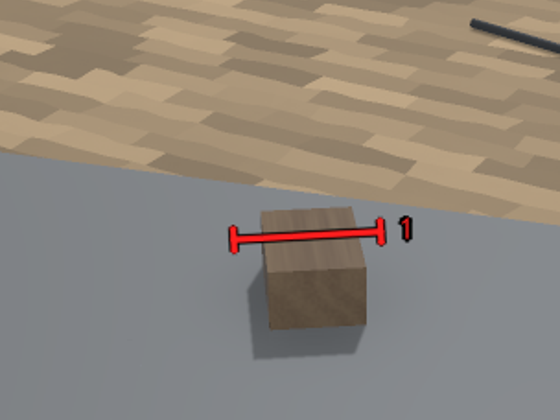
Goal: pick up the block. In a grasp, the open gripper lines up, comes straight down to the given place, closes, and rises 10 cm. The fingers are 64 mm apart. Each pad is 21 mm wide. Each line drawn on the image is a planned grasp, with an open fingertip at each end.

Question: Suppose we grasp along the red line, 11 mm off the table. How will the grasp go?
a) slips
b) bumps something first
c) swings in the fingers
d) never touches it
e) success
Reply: e
